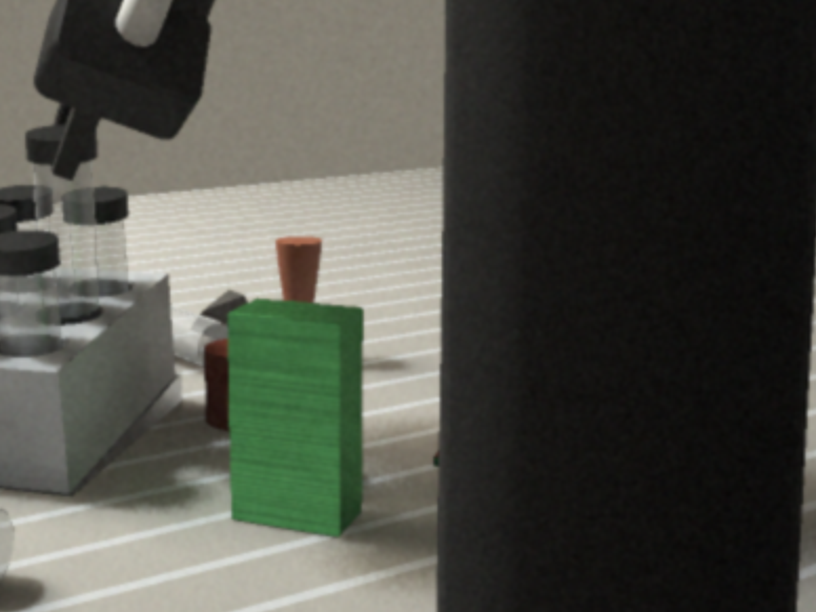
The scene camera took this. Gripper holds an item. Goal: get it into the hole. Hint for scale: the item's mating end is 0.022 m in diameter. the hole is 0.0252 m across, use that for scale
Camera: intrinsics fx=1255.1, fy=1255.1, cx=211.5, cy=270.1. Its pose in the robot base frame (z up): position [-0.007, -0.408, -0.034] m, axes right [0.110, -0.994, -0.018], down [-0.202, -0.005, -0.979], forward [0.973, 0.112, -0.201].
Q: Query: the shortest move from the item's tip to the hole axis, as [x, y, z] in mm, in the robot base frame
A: [-3.5, 0.2, -0.4]
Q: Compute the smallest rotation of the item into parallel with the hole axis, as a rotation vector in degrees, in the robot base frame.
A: [-2, 1, 0]
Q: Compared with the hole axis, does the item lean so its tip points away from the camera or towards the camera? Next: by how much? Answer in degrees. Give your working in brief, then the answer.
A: If it were straight, the item would be seen about 71° from end-on
It's seen about 69° from end-on
Its tail end leans 71 - 69 = 2° towards the camera, so its tip points away from the camera
So: Away, 2°
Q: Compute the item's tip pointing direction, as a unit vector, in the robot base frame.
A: [0.13, 0.02, -0.99]
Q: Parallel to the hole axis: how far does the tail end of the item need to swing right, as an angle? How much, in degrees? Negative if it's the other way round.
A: -2
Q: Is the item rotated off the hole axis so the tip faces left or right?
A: Left
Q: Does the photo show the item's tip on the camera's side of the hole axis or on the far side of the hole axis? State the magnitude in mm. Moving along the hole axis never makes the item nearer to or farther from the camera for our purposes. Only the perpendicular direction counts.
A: Can't tell exactly from this view: somewhere between 1.0 mm to the far side and 12.0 mm to the far side. A closer look or another angle would help.
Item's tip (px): [70, 308]
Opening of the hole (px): [68, 313]
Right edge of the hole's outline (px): [101, 310]
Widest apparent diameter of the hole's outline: 66 px
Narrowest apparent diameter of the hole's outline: 21 px
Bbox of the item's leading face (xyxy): [45, 300, 96, 318]
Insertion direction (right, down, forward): [0.05, 0.95, 0.30]
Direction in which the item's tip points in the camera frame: [0.02, 0.95, 0.33]
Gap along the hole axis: 0.6 mm
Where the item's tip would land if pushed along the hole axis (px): [71, 310]
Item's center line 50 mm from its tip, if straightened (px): [59, 182]
